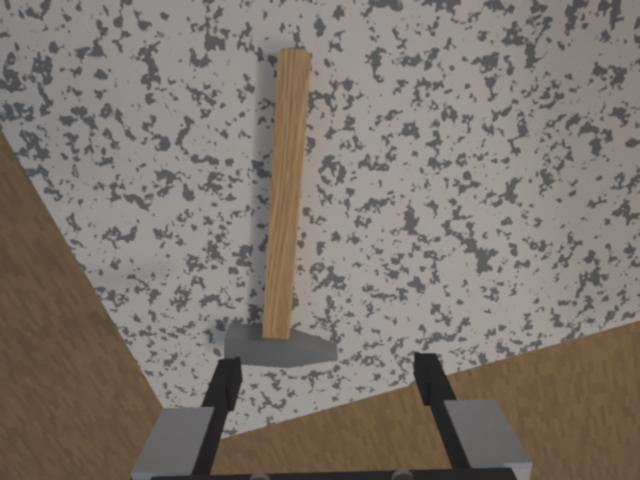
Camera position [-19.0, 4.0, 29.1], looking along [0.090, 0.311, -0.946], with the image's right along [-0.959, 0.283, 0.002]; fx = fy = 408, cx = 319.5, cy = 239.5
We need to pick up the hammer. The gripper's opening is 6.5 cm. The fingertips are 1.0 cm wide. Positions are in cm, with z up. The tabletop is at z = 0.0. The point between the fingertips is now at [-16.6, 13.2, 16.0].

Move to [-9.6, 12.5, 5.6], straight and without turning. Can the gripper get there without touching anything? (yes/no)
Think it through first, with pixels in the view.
Path of the gripper's tip: [327, 365] to [214, 282]
Height above the table: 16.0 cm to 5.6 cm
Nothing is in the way.
Answer: yes

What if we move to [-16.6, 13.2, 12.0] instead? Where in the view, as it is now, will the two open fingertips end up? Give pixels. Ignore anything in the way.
[257, 314] and [394, 310]

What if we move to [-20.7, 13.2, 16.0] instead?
[347, 340] and [523, 335]

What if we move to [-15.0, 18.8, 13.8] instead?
[259, 442] and [396, 438]

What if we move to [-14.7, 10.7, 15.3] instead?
[174, 315] and [345, 310]
